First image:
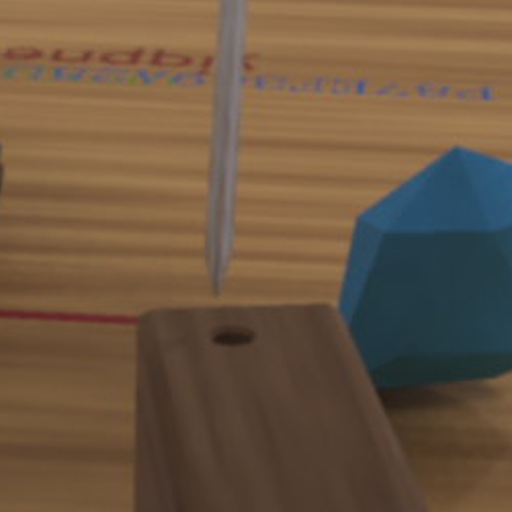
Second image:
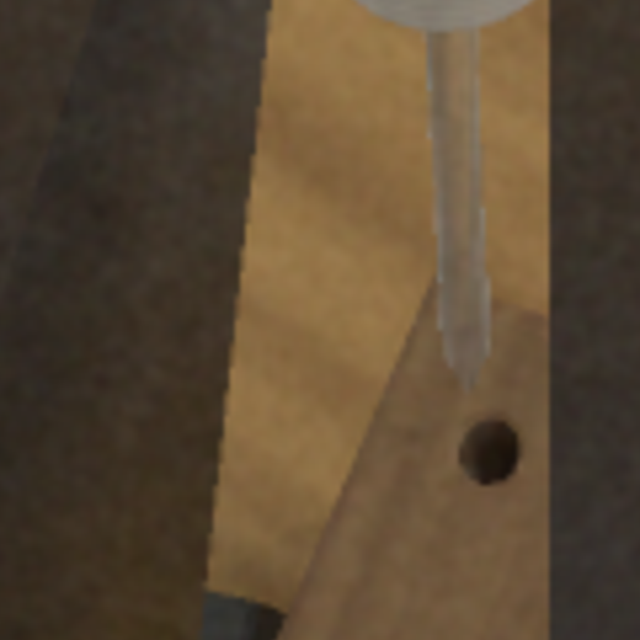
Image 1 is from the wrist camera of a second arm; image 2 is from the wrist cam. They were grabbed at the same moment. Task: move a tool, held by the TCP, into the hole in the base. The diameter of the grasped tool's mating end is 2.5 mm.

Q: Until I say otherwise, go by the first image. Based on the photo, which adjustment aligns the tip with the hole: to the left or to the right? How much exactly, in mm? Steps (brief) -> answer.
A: Tip at (215, 296), hole at (231, 335)
Gap along the axis ≈ 2.8 mm
Pushed straight in, it lands at (214, 325)
Its miss has a component of 17.1 px to the left
Scale that way ≈ 11.32 px/mm
Offset = 17.1 / 11.32 = 1.5 mm
Answer: 1.5 mm right
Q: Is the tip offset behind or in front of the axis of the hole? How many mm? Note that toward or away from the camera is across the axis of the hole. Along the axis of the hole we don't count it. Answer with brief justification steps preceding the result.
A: The first image: tip at (215, 296), hole at (231, 335)
The second image: tip at (467, 390), hole at (486, 450)
Let g be the gap along the axis, d the offset away from the first image's camera, and s the offset to the right in the first image
s ≈ -1.5 mm
In the first image it looks 3.4 mm out along the axis: 0.92 g + 0.39 d = 3.4
In the second image it looks -2.1 mm across the axis (down is positive): -1.0 d - 0.06 s = -2.1
Solving: g = 2.8 mm, d = 2.2 mm
Answer: 2.2 mm behind
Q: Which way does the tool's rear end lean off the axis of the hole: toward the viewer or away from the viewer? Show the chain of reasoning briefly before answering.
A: If it were straight, the tool would be seen about 68° from end-on
It's seen about 96° from end-on
Its rear end leans 96 - 68 = 28° away from the viewer, so its tip points toward the viewer
Answer: away
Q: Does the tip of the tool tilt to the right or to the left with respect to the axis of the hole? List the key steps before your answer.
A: Tip at (215, 296)
20 mm back along its center line: (228, 75)
If it were straight, that would be at (220, 79)
The difference has a component of 8.1 px to the right
At about 11.31 px/mm, that's 8.1 / 11.31 = 0.7 mm
Its rear end leans asin(0.7 / 20) = 2° that way, so its tip points to the left
Answer: left
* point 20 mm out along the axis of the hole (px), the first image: (236, 118)
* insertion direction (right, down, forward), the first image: [-0.04, 0.97, 0.24]
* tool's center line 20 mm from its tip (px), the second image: (456, 150)
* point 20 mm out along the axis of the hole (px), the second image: (356, 361)
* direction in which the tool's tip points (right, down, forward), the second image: [0.01, 0.77, 0.64]
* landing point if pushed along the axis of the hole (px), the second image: (484, 402)
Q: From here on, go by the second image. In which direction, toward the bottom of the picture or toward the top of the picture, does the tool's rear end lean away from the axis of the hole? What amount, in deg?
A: 22° up
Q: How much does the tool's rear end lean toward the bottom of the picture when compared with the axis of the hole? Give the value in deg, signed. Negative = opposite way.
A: -22
